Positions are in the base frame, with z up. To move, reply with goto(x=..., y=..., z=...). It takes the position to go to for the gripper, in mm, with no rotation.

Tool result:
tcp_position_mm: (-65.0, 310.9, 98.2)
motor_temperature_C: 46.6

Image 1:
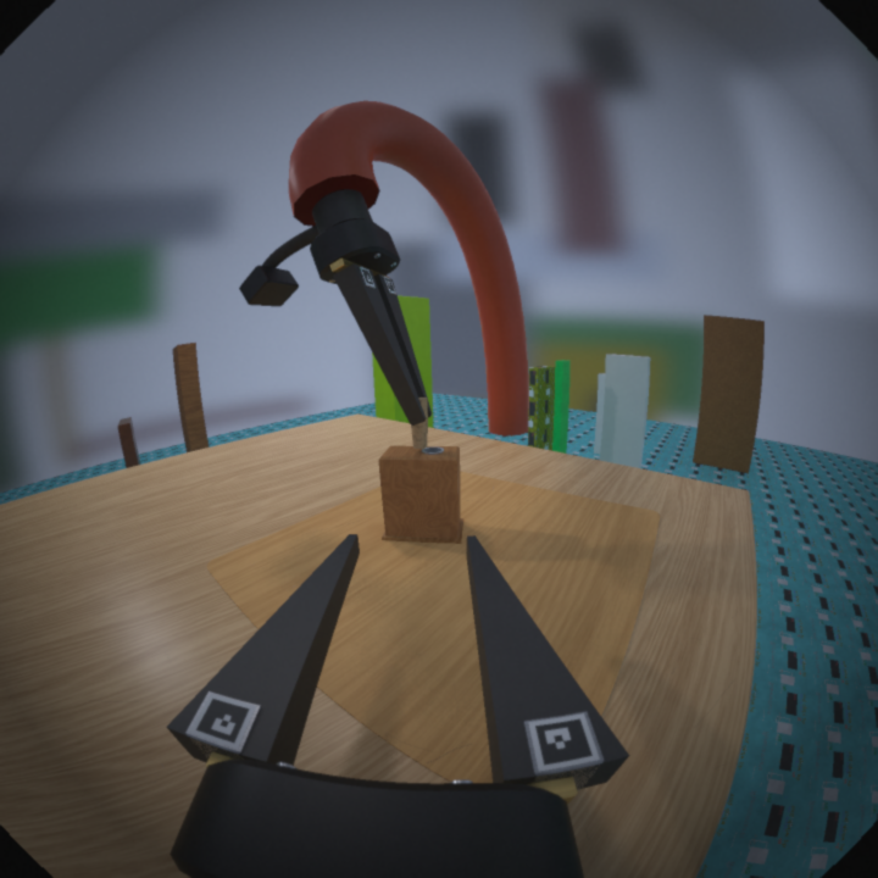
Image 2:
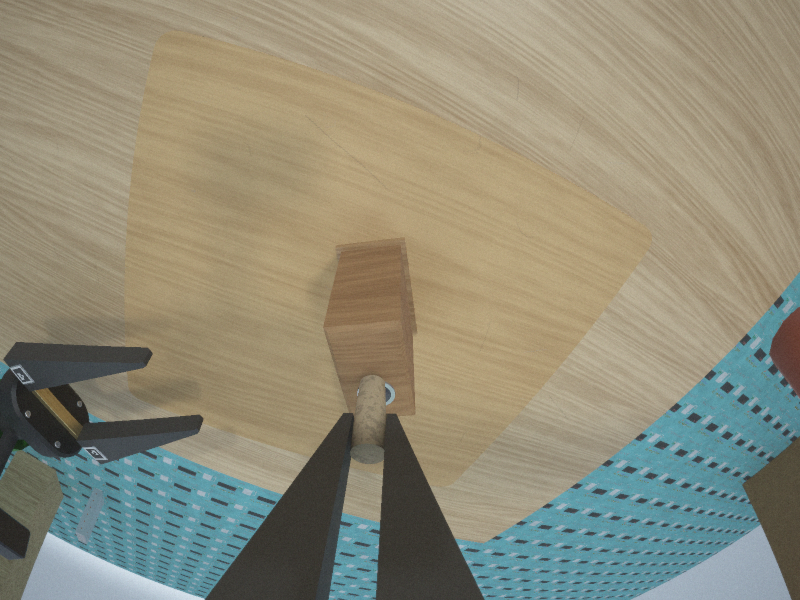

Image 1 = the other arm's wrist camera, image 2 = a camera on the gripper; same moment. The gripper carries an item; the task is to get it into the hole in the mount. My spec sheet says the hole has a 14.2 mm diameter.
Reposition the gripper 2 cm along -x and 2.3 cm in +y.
goto(x=-85.0, y=333.9, z=98.2)
